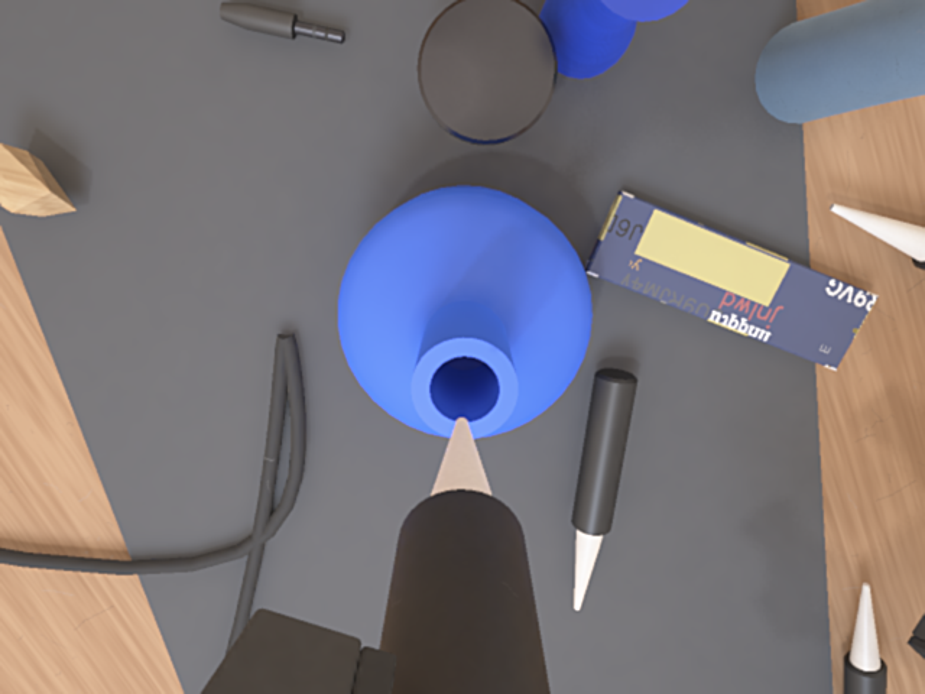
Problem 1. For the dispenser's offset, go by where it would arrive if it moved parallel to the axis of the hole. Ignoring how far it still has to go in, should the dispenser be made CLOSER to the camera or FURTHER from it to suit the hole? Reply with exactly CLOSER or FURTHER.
FURTHER
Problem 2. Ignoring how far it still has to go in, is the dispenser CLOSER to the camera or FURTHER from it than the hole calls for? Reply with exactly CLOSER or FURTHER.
CLOSER
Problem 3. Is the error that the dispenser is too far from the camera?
No
